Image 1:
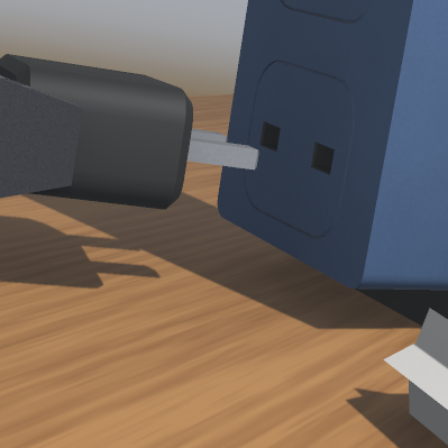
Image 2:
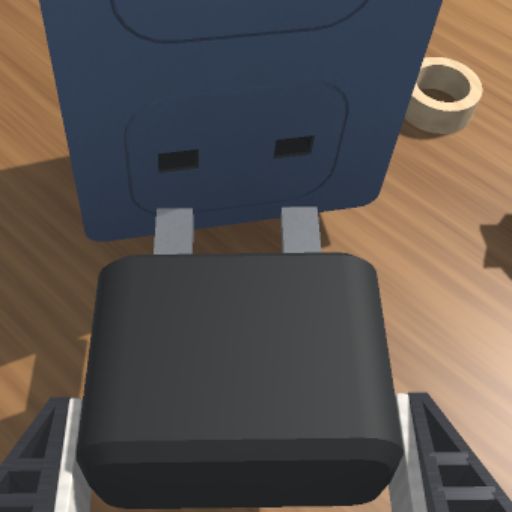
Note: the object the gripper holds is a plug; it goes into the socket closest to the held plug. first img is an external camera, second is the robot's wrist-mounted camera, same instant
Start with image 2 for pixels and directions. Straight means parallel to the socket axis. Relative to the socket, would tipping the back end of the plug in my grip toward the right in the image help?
Yes
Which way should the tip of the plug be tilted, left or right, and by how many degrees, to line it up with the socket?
Left, 11 degrees
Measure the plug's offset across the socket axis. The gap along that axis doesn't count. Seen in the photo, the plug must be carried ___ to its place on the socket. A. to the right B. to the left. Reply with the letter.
A
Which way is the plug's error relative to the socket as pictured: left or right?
Left
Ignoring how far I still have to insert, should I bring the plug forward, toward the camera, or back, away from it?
I should bring it forward.
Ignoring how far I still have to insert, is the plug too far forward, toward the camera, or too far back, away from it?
It's too far back.
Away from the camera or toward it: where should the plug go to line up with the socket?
Toward it
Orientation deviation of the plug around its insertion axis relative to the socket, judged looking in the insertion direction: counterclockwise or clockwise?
counterclockwise
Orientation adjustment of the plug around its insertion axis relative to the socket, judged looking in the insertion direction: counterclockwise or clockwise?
clockwise
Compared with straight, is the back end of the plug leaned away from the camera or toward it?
Toward the camera
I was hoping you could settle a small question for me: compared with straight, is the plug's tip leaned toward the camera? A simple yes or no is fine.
No
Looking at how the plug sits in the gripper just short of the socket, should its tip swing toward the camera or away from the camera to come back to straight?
Its tip should swing 4° toward the camera.
